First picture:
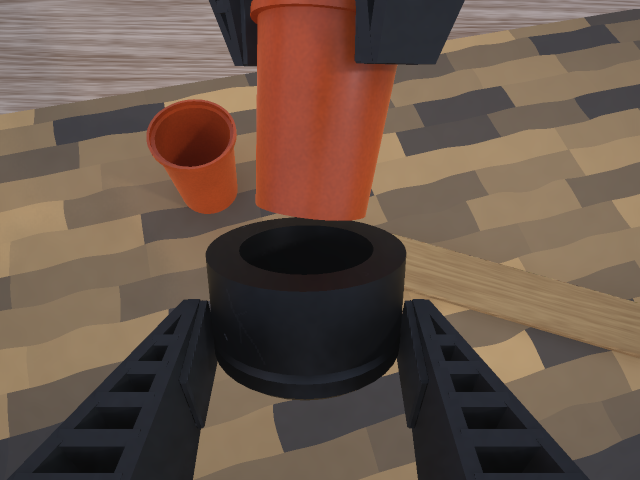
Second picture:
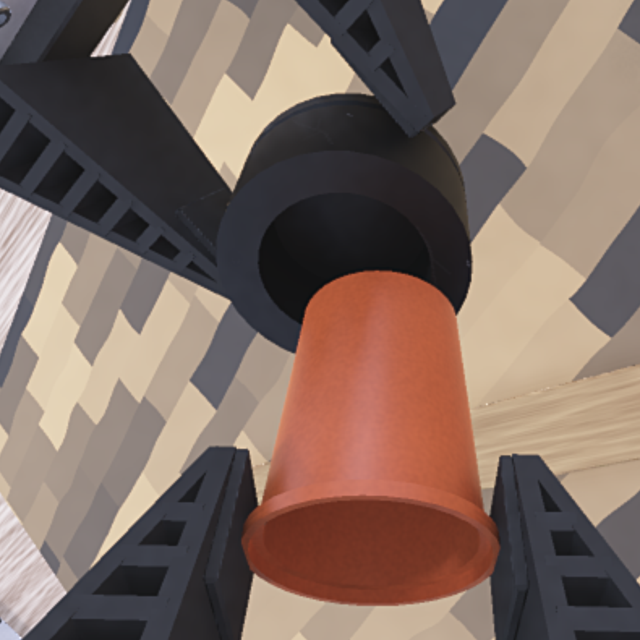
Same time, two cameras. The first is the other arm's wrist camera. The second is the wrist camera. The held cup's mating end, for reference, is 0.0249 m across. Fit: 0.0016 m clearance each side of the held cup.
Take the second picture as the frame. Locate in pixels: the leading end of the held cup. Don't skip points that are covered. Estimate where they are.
[380, 326]
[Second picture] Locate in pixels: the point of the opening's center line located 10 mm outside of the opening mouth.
[339, 307]
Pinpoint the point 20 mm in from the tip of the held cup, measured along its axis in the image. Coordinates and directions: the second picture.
[376, 428]
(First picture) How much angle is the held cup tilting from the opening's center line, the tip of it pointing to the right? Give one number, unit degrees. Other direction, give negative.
-7
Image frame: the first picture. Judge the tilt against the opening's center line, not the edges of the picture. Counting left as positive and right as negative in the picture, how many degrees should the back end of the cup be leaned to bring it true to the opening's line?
7°
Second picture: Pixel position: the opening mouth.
[344, 270]
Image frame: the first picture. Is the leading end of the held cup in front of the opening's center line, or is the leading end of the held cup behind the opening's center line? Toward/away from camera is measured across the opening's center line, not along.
Behind
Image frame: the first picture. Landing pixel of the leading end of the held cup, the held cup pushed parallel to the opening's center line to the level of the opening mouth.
[311, 232]
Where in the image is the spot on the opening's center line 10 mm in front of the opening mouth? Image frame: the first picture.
[306, 200]
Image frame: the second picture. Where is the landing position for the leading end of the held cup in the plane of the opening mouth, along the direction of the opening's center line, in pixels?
[382, 305]
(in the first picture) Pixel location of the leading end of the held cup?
[311, 208]
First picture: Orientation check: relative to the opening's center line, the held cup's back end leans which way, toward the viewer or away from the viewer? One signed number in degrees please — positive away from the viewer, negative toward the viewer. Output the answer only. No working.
7
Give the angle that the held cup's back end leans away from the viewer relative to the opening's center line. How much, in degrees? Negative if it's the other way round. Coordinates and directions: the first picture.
7
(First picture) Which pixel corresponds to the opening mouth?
[306, 246]
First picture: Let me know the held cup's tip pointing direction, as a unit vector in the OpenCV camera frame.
[-0.11, 0.97, 0.23]
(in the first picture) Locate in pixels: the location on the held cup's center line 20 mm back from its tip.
[321, 117]
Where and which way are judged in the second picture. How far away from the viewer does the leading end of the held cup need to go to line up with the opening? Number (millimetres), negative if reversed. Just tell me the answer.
-6.3
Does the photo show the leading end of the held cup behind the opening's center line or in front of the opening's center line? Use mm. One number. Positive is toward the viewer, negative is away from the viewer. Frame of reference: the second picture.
-6.3
